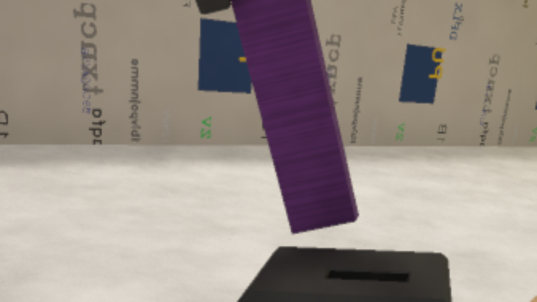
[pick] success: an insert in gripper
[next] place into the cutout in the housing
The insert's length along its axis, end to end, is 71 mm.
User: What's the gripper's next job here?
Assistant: Tilt the insert's tail end 14° to the right, pivoting on its tip. Shift the insert 9.1 mm to the right and 33.4 mm nearer to the camera. Then slide it straight in.
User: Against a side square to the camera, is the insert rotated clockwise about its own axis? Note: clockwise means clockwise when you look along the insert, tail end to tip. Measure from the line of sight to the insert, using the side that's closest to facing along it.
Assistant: Yes
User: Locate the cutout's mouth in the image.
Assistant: (367, 274)
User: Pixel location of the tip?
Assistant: (325, 224)
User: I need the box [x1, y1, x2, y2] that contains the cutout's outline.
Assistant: [326, 268, 408, 281]
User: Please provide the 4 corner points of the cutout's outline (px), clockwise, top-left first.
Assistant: (330, 268), (408, 271), (407, 281), (326, 278)
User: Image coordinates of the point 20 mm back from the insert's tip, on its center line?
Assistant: (304, 137)
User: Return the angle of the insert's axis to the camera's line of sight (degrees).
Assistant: 79
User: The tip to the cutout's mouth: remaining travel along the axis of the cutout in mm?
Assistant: 2.0 mm
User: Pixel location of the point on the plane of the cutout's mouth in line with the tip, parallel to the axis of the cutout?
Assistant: (325, 233)
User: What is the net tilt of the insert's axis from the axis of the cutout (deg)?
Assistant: 14
